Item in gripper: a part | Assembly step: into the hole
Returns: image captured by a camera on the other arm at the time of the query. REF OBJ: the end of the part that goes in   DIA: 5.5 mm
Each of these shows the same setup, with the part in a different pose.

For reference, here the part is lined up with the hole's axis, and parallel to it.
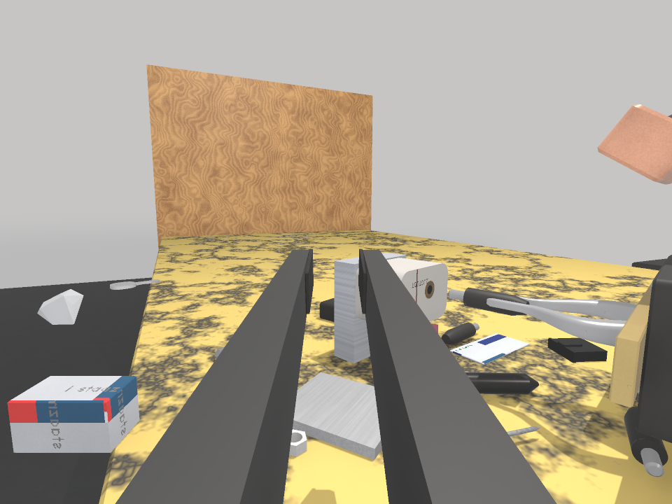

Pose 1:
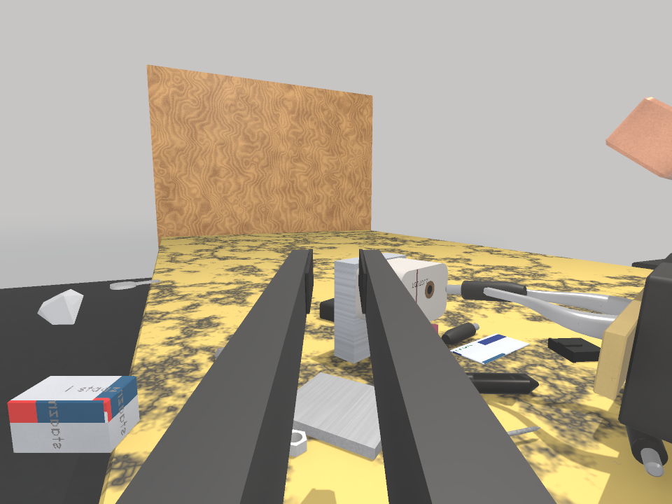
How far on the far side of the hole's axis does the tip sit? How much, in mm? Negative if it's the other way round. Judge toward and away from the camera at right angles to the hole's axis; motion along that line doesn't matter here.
-1.3

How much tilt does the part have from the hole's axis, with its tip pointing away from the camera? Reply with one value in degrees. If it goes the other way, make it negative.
-1.0

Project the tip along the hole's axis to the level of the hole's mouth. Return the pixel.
[429, 285]

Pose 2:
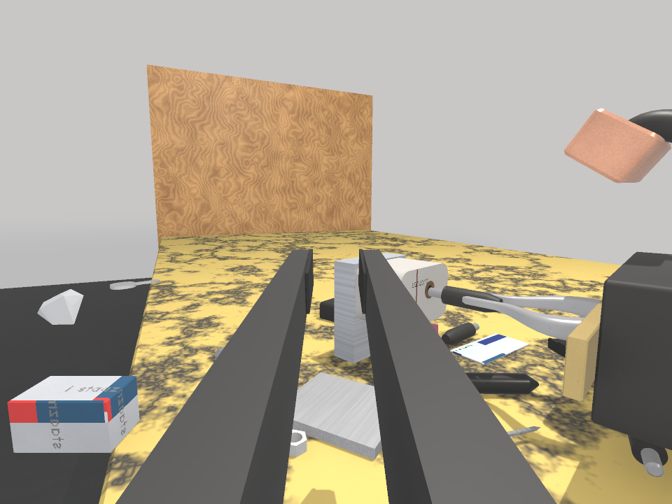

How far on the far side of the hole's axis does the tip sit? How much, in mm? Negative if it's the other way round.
-1.7

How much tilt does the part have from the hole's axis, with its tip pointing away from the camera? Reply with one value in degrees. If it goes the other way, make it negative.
+0.2

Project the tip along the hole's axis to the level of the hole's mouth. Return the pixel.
[428, 291]

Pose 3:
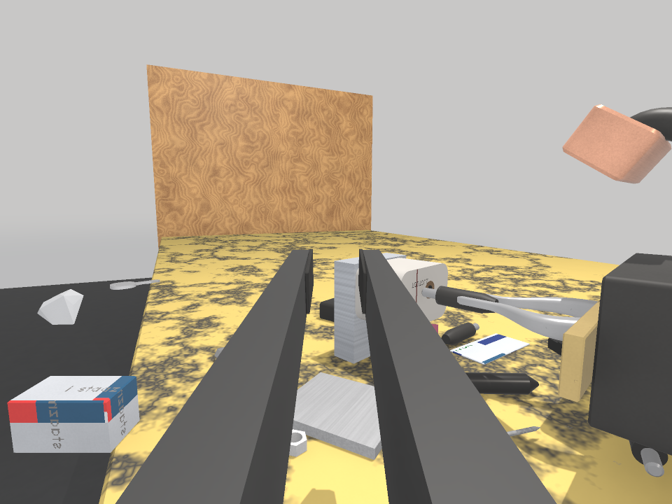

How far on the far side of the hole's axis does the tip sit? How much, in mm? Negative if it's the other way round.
-9.2

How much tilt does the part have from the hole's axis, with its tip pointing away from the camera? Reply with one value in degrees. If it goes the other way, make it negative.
-0.6

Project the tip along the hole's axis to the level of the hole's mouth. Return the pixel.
[421, 291]

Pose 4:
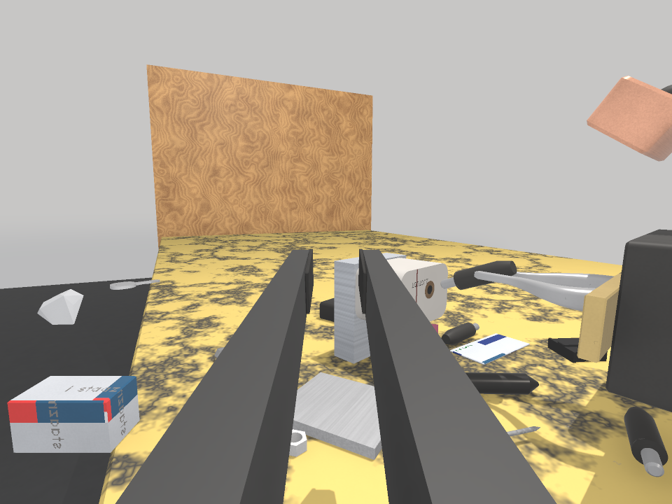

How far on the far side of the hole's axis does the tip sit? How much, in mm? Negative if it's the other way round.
-1.3

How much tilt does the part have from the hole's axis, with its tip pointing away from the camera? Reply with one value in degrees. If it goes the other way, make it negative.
+5.4

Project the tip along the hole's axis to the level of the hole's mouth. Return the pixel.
[429, 282]

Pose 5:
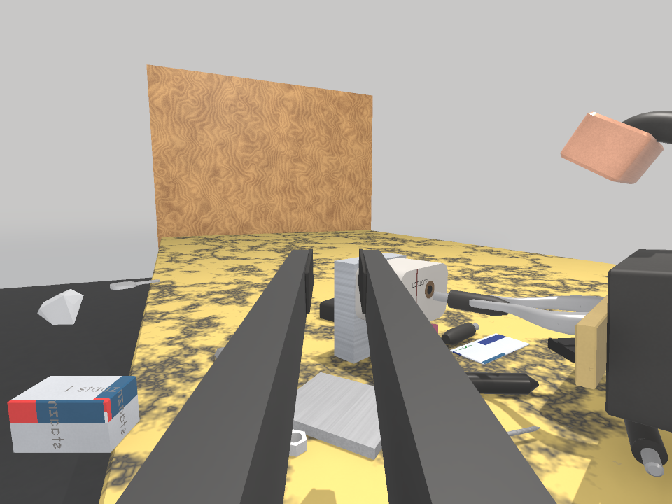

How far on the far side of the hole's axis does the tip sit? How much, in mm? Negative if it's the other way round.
+1.0

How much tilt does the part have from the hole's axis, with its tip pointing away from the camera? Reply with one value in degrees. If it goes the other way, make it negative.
-4.1

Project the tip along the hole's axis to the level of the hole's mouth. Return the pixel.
[429, 294]

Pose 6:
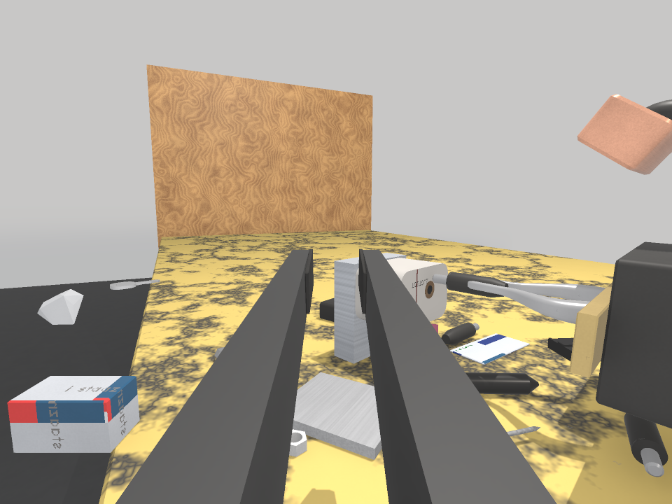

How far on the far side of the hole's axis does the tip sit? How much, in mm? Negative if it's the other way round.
-1.4

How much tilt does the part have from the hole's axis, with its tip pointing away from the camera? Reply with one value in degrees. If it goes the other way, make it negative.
0.0

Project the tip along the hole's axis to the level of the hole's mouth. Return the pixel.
[430, 277]

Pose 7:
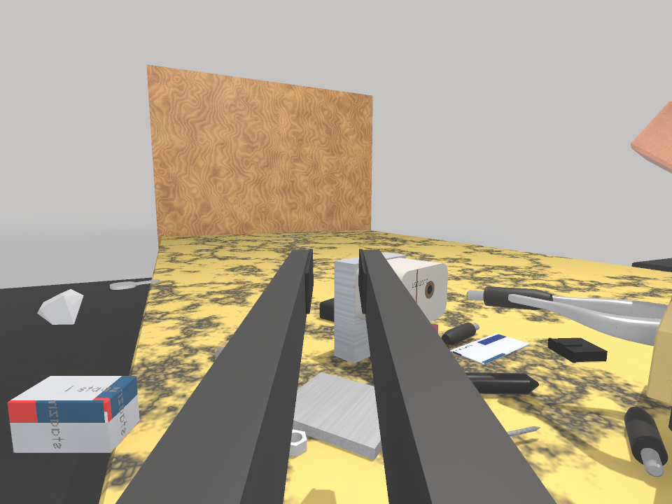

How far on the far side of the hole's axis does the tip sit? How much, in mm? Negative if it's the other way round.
+3.3

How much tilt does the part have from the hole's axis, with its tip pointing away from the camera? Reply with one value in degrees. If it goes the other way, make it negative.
-0.5

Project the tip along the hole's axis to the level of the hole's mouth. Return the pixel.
[432, 288]
